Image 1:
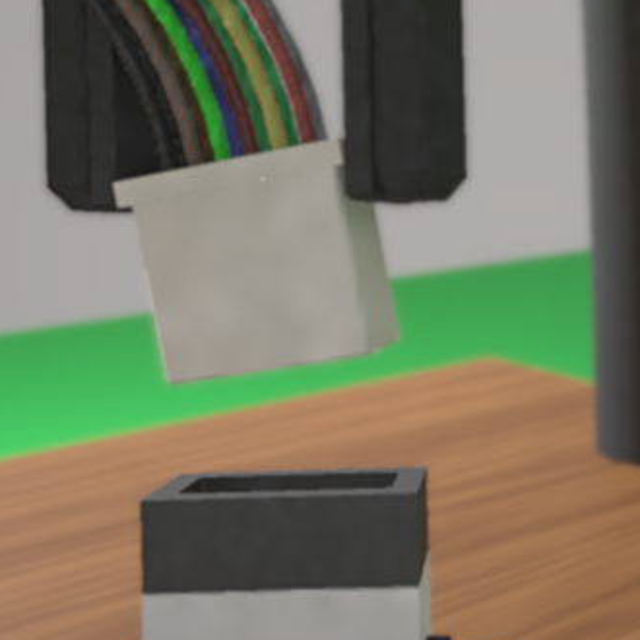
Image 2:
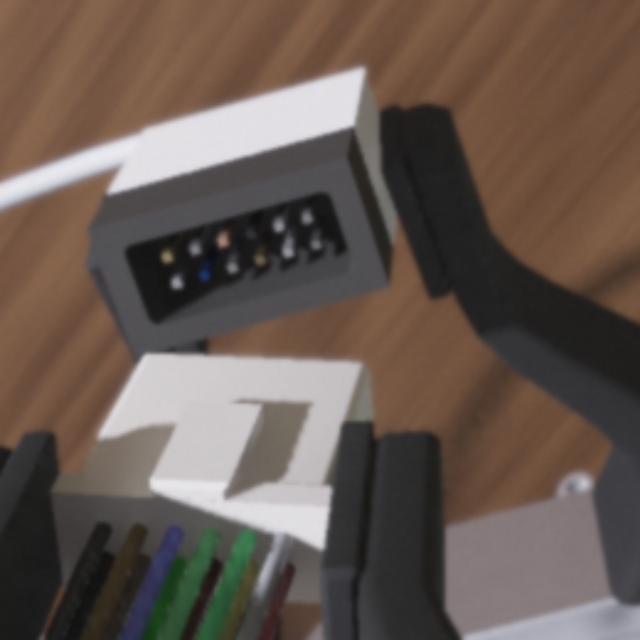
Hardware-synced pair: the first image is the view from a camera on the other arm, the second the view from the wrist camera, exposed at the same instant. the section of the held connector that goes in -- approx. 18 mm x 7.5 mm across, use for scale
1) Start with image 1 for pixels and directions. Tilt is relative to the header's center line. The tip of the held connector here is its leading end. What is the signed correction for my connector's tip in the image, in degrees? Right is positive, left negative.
-9°
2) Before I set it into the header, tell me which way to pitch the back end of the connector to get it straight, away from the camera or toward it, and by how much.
Away from the camera by 2°
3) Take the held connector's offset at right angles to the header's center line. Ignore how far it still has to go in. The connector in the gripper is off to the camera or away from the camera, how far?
To the camera, 7.1 mm.
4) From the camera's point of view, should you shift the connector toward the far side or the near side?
The far side
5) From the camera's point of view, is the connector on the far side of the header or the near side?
The near side
